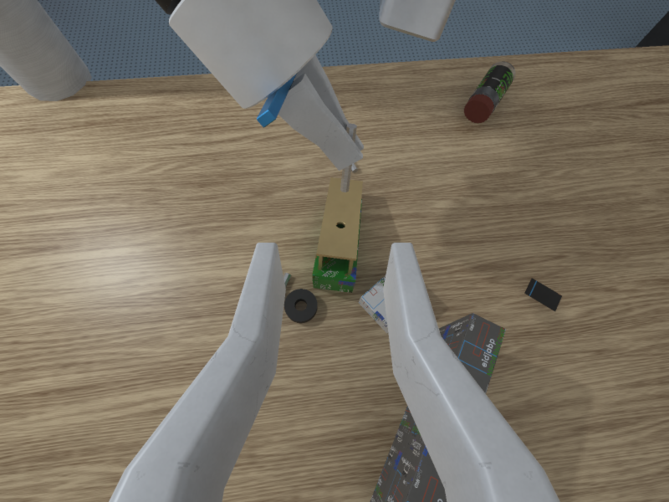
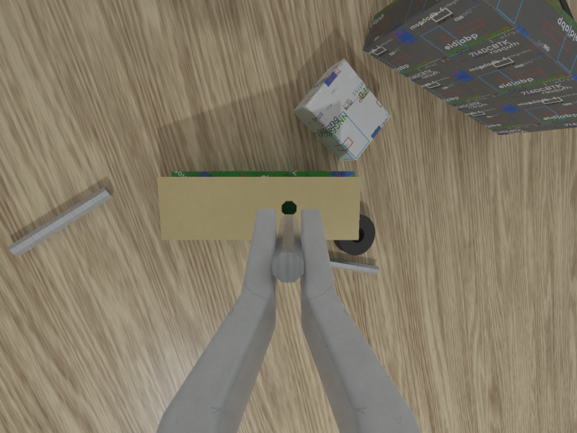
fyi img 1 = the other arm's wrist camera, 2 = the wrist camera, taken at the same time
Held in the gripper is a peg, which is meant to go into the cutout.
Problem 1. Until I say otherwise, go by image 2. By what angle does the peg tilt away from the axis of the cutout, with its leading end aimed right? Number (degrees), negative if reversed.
0.4
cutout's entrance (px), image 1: [340, 225]
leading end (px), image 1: [344, 189]
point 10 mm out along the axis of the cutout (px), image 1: [341, 216]
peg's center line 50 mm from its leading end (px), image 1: [351, 132]
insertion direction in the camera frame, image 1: [-0.07, 0.66, 0.75]
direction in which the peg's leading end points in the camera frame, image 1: [-0.07, 0.66, 0.75]
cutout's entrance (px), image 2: [289, 208]
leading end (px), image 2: [289, 222]
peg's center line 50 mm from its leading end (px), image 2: [288, 260]
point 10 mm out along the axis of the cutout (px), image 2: [289, 211]
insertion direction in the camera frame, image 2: [0.00, -0.16, 0.99]
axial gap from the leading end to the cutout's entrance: 40 mm
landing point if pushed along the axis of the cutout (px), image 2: [289, 208]
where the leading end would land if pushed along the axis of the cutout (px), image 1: [340, 225]
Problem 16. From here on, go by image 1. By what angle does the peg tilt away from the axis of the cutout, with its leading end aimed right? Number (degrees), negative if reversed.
0.0
